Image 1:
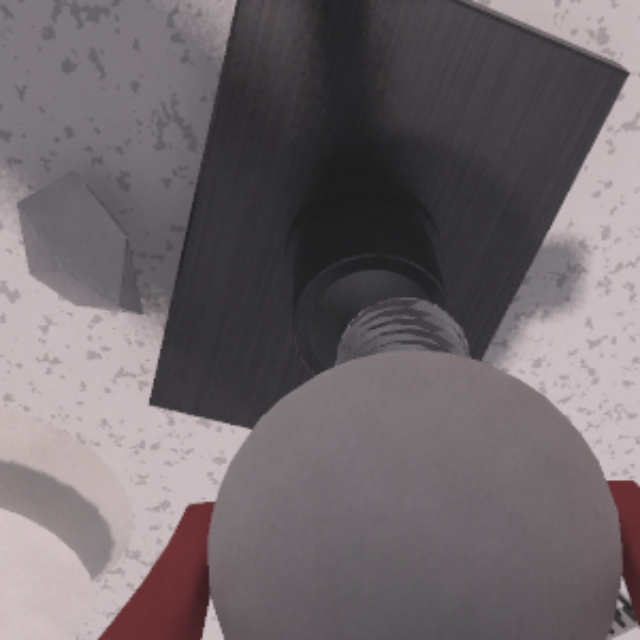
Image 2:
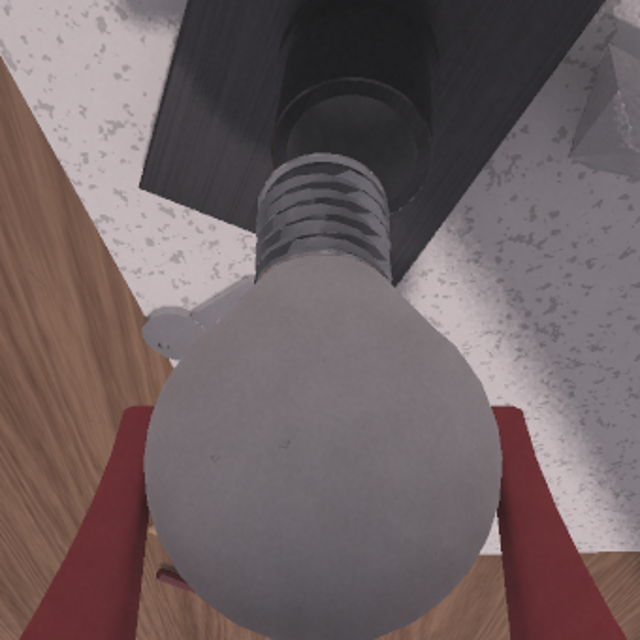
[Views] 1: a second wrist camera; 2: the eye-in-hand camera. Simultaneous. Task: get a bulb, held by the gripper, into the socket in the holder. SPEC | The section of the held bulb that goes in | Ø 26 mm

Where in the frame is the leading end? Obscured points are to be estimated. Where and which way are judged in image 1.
(402,356)
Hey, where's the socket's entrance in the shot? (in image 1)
(373,329)
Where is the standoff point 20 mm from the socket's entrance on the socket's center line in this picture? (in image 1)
(380,383)
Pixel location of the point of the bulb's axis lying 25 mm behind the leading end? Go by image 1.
(406,424)
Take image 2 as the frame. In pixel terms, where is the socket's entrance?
(351,158)
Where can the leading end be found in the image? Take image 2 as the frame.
(323,204)
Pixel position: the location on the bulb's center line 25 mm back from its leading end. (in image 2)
(323,302)
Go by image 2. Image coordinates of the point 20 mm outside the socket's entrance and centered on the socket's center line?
(346,221)
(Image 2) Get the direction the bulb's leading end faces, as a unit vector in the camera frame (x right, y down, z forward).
[0.00, -0.88, 0.48]
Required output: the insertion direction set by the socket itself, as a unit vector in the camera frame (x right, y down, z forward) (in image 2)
[0.07, -0.83, 0.55]
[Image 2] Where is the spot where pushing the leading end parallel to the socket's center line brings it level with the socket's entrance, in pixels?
(327,163)
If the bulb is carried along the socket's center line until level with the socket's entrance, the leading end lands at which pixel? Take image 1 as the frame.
(396,321)
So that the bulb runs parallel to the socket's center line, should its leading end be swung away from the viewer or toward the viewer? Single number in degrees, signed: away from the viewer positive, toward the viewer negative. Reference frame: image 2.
5
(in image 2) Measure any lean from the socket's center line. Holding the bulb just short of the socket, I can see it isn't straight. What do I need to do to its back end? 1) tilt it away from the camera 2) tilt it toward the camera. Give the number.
2
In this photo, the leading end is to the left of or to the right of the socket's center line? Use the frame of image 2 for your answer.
Left
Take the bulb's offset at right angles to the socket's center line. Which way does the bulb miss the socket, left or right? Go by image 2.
left
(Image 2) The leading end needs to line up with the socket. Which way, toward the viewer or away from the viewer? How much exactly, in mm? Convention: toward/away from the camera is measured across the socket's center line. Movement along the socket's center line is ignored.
1.7 mm toward
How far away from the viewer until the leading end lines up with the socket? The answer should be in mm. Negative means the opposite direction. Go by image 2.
-1.7
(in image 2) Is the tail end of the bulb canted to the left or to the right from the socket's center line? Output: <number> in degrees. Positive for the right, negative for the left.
4
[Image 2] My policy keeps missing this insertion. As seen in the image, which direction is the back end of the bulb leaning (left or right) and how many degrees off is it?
Right, 4 degrees
